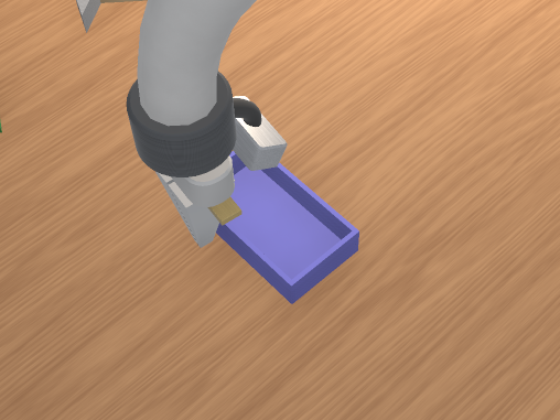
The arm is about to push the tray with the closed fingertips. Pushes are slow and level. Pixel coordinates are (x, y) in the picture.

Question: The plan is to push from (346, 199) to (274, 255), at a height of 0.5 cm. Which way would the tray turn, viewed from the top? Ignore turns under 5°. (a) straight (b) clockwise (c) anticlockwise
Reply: b
